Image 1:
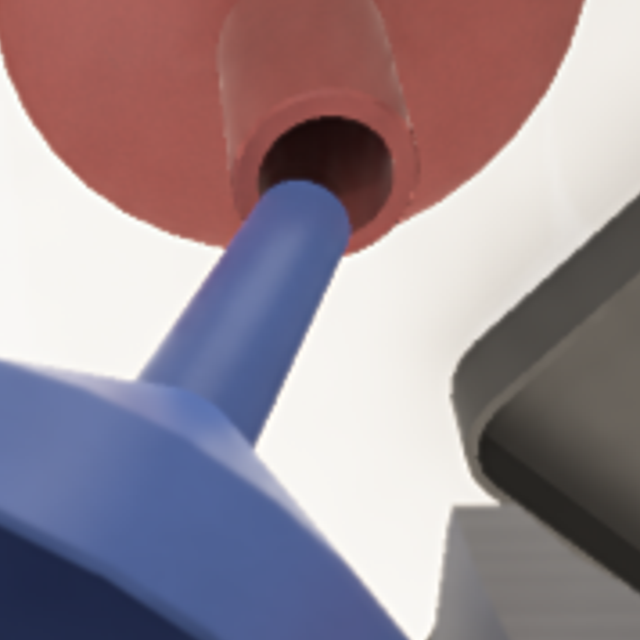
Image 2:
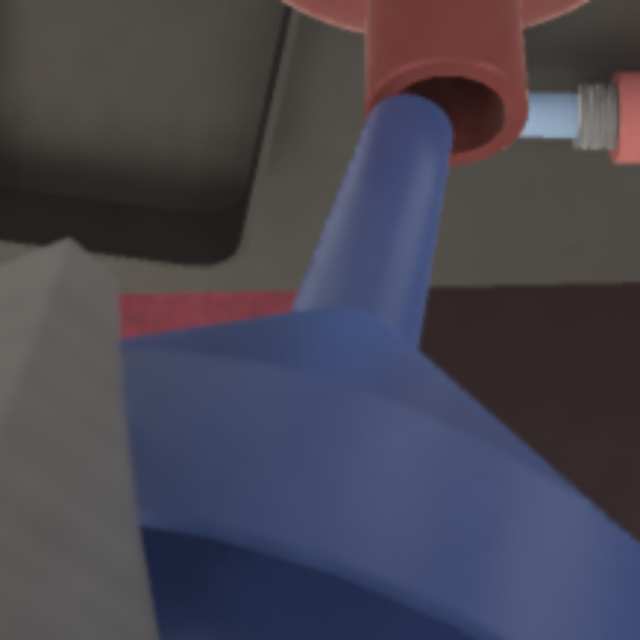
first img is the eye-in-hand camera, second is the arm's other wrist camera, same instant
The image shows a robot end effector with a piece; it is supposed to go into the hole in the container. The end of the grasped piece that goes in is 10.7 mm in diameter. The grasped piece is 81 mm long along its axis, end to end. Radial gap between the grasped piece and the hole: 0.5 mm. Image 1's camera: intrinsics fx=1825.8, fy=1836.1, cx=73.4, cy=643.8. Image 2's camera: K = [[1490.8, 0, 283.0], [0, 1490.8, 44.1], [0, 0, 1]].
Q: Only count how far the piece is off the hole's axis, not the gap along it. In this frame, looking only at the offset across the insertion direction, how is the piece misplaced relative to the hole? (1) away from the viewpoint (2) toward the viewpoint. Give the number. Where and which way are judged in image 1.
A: 1

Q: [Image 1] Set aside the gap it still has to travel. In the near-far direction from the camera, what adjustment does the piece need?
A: Move it nearer the camera.

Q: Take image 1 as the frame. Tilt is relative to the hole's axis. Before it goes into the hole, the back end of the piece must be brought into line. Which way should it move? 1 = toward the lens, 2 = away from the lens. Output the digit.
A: 2

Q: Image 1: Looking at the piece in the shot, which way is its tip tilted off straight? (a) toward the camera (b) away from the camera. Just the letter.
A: b

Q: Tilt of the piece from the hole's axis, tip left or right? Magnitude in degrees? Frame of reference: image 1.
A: right, 19 degrees

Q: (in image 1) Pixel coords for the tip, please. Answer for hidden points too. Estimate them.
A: (301, 227)

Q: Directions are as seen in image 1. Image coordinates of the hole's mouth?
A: (325, 179)

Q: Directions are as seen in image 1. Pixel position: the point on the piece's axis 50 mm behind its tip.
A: (101, 577)

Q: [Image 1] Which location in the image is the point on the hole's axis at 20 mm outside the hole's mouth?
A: (349, 305)

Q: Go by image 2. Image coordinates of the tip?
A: (409, 132)

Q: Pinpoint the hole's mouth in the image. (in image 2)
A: (446, 116)

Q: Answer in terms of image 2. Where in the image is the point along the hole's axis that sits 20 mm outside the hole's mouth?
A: (451, 285)

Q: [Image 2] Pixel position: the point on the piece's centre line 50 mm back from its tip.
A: (304, 506)

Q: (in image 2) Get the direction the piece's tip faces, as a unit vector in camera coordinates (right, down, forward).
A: [0.22, -0.46, 0.86]

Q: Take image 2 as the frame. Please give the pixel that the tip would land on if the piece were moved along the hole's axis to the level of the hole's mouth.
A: (408, 113)

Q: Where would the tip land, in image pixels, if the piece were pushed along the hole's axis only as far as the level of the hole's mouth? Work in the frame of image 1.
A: (299, 212)

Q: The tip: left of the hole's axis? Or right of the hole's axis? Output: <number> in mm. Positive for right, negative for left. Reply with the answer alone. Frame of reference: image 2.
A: -3.7
